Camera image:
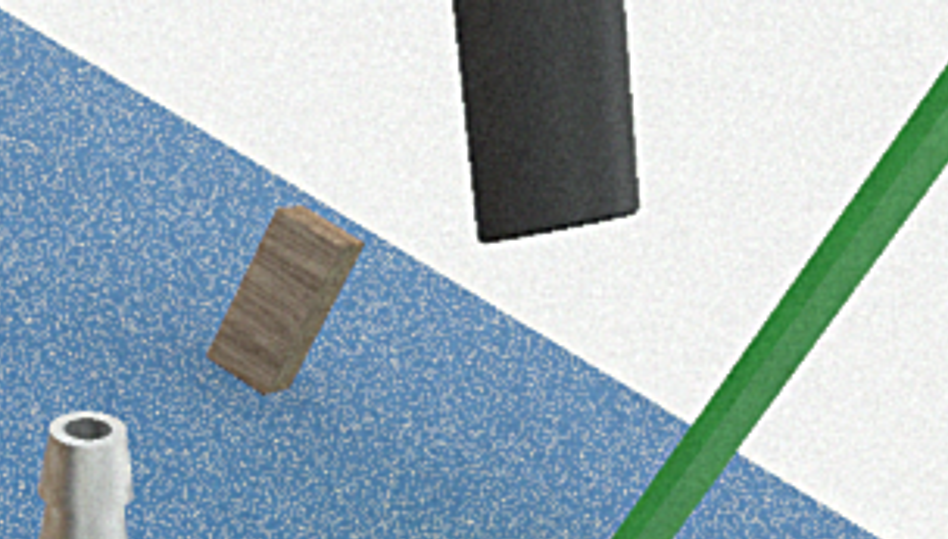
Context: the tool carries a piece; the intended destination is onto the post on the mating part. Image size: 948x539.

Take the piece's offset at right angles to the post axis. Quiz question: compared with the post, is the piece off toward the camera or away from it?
Away from it
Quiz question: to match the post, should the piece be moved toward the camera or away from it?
Toward it
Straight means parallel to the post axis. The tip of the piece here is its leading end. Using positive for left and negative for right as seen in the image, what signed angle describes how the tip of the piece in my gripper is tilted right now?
-16°
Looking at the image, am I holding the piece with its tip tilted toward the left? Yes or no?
No
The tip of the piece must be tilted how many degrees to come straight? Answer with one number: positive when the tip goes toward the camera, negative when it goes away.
-19°
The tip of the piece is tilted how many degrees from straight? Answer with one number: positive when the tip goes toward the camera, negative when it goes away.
+19°
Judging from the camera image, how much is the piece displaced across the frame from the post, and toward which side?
23 mm toward the right
